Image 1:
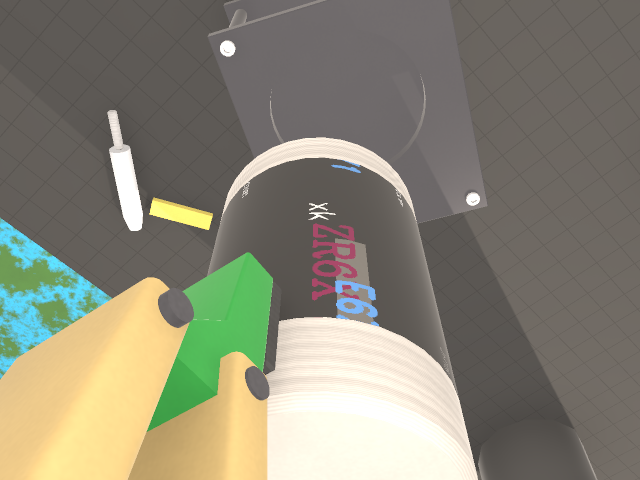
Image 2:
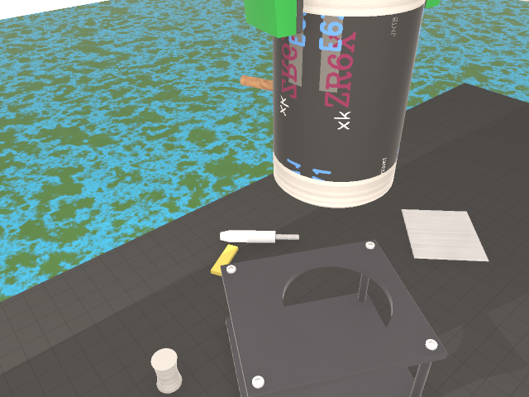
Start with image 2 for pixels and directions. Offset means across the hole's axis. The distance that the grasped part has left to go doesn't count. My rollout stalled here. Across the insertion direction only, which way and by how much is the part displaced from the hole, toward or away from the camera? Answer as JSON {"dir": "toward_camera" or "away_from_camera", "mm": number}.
{"dir": "away_from_camera", "mm": 9.6}
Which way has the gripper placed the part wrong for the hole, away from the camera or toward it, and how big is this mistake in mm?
Away from the camera, 9.6 mm.
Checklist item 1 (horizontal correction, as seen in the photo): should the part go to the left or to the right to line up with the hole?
Right
